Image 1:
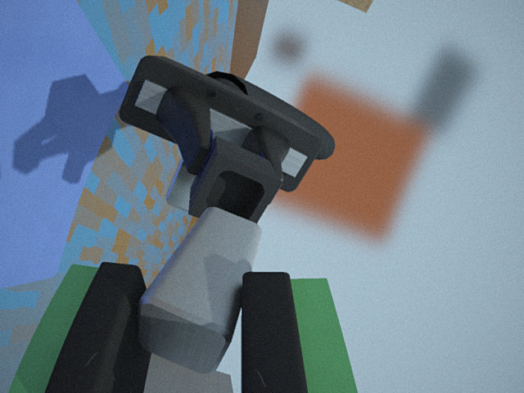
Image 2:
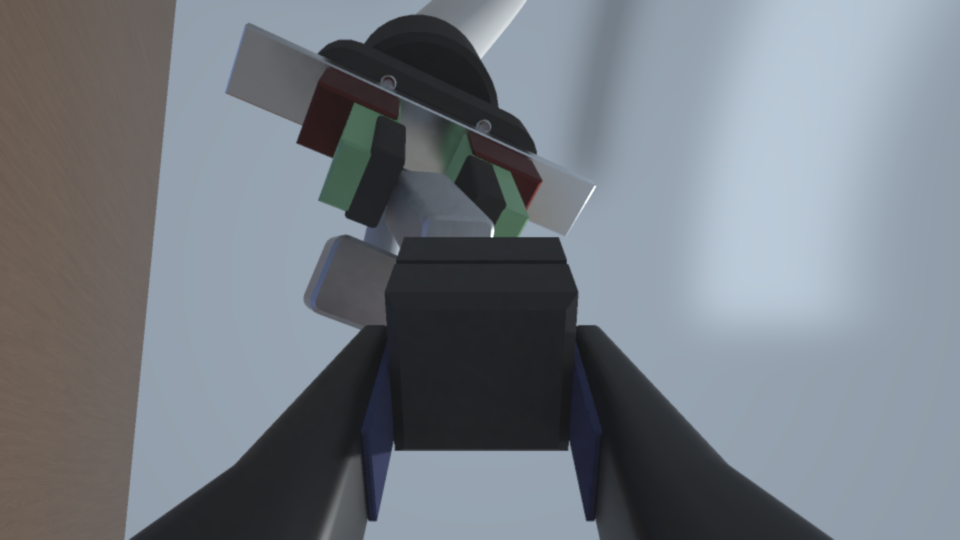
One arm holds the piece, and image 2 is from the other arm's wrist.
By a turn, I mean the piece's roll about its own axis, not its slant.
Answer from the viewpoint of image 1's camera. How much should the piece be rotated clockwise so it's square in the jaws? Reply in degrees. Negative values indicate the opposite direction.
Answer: -16.8
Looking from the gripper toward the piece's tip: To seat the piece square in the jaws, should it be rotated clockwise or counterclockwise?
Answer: Counterclockwise
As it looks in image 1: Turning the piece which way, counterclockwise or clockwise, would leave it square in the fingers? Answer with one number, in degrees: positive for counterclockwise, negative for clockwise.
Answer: 16.8
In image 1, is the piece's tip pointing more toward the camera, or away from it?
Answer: Away
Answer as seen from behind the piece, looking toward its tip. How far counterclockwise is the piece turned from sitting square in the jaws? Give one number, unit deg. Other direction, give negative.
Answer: -16.8
